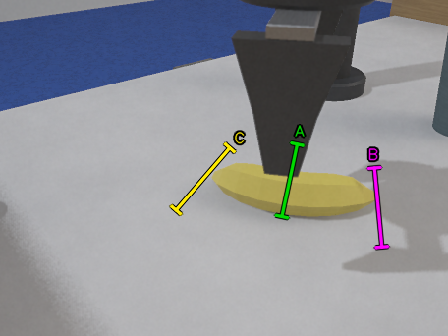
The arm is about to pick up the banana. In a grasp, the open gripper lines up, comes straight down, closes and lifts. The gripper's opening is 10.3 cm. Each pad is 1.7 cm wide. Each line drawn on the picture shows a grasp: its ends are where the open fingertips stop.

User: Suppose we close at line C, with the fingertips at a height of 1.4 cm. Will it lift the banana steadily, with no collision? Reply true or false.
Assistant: false
